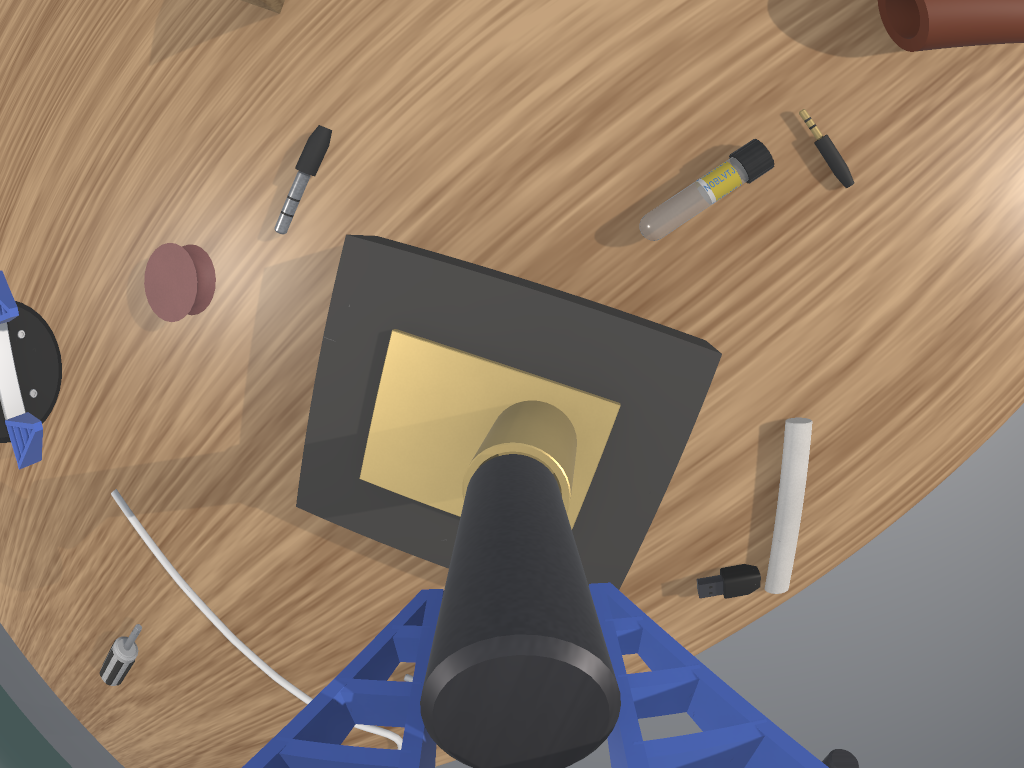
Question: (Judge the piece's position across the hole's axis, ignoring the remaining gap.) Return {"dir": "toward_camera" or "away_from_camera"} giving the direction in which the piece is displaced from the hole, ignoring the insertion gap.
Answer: {"dir": "toward_camera"}
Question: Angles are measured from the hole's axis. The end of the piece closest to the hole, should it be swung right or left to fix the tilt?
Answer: It should be swung right.
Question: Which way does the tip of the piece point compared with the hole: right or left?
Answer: Left
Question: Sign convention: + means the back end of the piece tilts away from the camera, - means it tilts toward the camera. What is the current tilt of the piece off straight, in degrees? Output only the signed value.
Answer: -9
